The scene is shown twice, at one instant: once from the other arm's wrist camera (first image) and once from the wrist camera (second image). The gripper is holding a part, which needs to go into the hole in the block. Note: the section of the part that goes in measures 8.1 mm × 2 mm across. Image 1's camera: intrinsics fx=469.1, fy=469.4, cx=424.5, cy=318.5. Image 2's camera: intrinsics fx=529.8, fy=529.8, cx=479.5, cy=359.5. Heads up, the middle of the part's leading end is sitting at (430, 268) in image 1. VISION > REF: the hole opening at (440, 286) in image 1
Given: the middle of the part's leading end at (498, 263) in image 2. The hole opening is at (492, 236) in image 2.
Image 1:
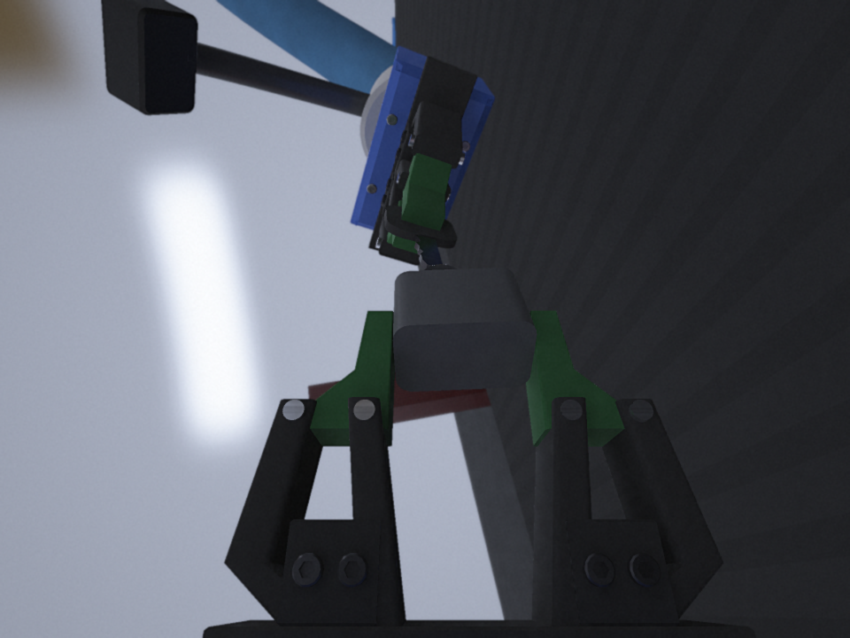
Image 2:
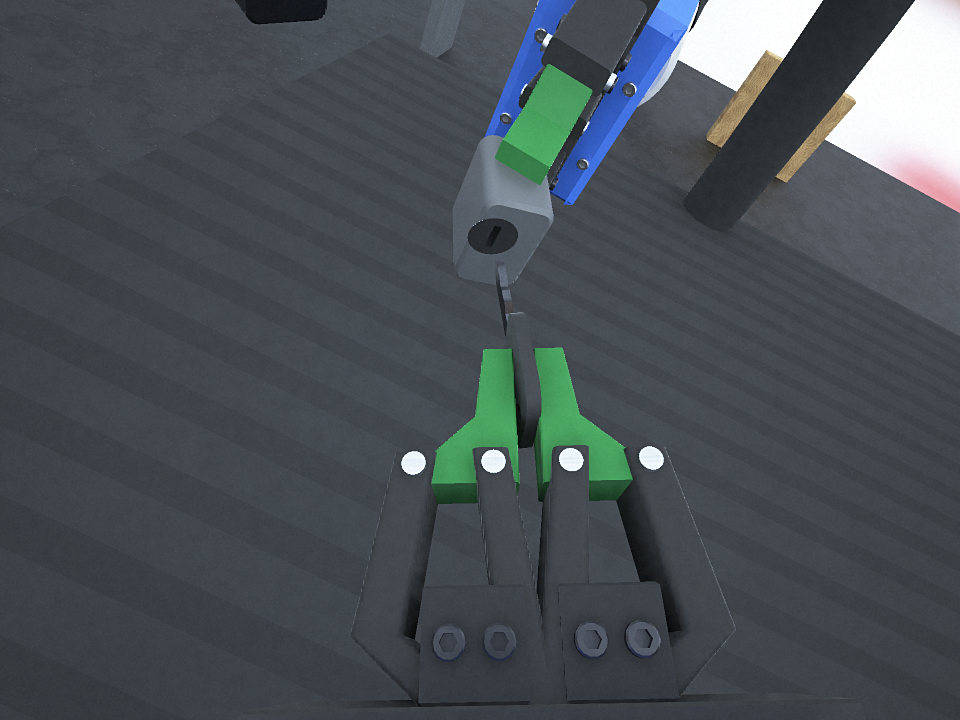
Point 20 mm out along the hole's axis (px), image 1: (435, 254)
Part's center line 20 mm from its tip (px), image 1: (424, 243)
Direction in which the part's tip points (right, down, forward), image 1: [0.09, 0.52, -0.85]
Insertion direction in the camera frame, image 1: [0.04, 0.57, -0.82]
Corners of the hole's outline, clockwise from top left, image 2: (494, 225), (501, 227), (491, 247), (484, 246)
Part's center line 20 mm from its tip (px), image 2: (509, 323)
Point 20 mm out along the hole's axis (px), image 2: (497, 293)
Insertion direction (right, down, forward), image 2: [-0.04, -0.86, 0.51]
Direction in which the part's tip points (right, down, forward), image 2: [-0.11, -0.84, 0.54]
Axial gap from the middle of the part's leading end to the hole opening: 11.3 mm
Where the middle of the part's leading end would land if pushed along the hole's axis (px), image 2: (496, 231)
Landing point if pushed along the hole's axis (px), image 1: (432, 287)
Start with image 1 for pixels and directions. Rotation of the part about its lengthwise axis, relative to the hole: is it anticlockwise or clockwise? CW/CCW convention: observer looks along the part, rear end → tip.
Anticlockwise
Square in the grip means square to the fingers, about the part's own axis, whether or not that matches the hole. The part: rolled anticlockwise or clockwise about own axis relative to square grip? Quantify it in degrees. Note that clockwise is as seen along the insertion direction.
2.5° clockwise
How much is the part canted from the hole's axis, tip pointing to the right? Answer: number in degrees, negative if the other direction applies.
3.4
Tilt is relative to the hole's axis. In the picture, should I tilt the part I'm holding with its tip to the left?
Yes
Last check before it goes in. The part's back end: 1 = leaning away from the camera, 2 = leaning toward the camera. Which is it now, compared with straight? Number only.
1
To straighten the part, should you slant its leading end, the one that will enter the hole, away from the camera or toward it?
away
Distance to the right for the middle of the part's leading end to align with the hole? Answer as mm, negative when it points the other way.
2.2
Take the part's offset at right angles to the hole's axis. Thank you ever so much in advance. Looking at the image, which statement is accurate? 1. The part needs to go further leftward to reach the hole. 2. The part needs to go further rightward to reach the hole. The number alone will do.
2
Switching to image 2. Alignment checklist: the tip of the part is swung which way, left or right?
left
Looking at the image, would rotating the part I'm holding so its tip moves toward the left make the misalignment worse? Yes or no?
Yes
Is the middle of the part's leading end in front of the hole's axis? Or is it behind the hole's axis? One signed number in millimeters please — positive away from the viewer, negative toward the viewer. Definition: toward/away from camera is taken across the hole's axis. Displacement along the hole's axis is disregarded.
-1.9
